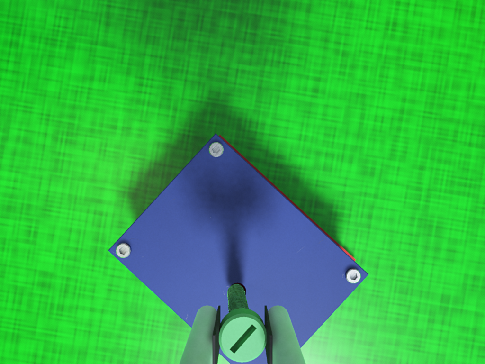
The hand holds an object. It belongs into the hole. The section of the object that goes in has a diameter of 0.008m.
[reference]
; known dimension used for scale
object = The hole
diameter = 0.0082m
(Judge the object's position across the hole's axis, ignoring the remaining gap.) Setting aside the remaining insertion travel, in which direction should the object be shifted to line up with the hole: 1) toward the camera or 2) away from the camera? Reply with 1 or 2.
2
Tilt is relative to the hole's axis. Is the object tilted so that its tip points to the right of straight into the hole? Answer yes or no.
no
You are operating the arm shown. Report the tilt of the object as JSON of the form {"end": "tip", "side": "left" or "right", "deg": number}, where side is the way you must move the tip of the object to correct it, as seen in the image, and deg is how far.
{"end": "tip", "side": "right", "deg": 4}
